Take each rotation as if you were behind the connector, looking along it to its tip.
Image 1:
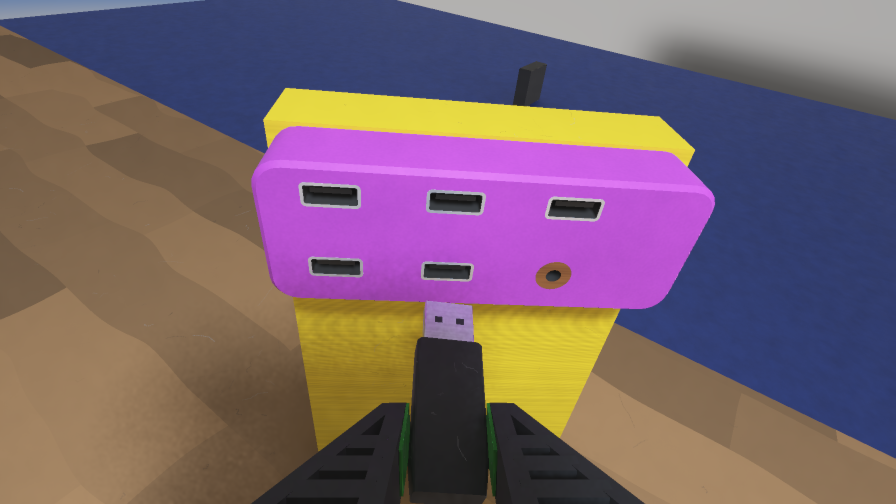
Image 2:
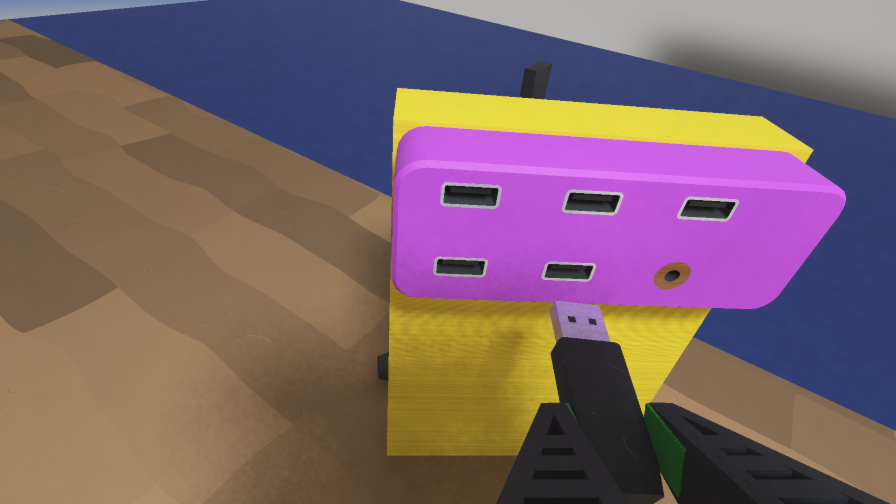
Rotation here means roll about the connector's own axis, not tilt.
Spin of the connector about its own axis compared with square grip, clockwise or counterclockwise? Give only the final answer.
clockwise
